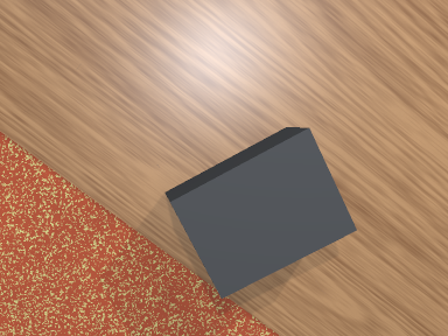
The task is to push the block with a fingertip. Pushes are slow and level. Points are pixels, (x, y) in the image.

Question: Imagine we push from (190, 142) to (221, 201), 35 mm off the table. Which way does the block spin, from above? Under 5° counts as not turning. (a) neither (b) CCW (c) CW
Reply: b
